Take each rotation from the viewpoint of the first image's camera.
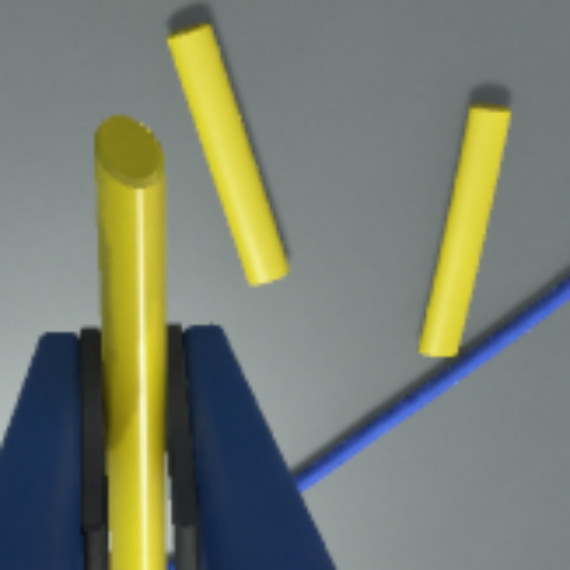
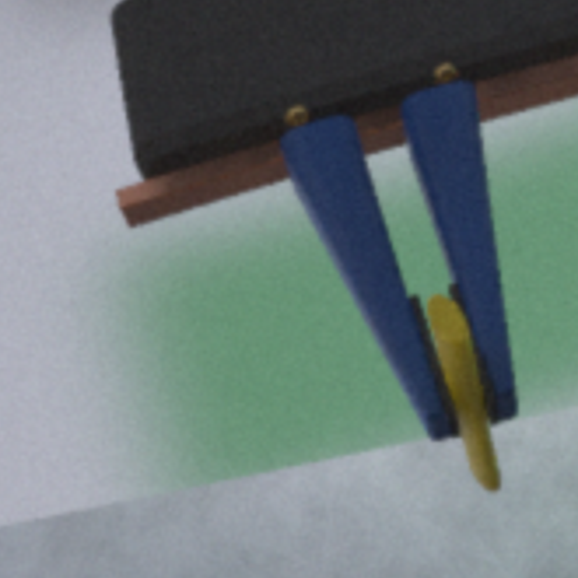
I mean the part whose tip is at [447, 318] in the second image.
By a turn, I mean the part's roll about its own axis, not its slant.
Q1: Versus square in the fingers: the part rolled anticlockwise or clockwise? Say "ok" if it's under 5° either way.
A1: anticlockwise
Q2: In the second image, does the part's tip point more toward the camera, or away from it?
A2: toward
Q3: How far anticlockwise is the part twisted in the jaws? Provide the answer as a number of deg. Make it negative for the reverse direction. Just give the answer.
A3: 11
